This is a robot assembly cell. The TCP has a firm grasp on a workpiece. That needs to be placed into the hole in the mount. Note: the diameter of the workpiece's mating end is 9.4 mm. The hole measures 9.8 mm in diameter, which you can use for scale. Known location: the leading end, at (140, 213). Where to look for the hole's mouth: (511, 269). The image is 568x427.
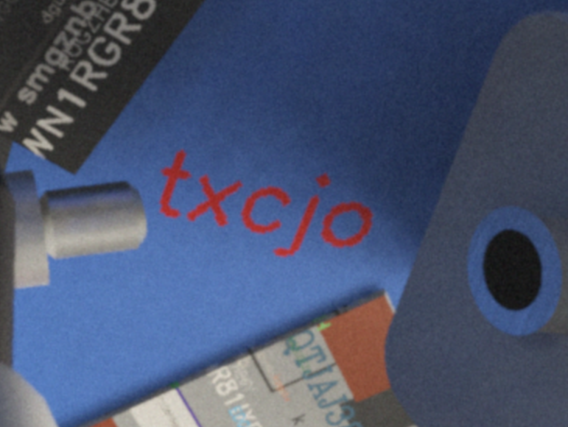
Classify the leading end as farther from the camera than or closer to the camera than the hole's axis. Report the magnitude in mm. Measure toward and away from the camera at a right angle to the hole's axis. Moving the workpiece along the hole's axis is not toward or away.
15.7 mm farther

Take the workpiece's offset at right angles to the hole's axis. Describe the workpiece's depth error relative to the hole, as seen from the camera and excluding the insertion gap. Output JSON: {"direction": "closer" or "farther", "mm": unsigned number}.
{"direction": "farther", "mm": 15.7}

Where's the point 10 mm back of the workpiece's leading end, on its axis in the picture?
(68, 222)

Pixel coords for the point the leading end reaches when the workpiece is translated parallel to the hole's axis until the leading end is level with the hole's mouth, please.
(428, 244)

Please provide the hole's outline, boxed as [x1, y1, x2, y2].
[483, 229, 542, 311]

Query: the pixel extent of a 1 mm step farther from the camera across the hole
6.2

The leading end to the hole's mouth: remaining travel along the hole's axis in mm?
41.4 mm

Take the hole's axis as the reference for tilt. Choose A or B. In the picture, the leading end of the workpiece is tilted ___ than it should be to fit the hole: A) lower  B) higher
B

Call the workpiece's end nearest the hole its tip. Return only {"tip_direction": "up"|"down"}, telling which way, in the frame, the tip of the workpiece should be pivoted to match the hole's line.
{"tip_direction": "down"}

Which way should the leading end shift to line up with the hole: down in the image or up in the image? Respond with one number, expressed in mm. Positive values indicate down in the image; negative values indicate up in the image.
2.0

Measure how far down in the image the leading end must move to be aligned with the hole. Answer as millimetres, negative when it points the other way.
2.0

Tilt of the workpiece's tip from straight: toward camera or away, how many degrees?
Toward, 8°

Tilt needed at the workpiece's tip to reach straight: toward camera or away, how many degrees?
Away, 8°

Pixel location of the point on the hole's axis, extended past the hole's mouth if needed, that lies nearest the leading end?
(180, 233)

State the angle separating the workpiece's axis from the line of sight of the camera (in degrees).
80

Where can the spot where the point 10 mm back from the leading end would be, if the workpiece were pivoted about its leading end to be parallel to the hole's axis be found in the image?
(69, 205)

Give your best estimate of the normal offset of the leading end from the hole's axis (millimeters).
15.8
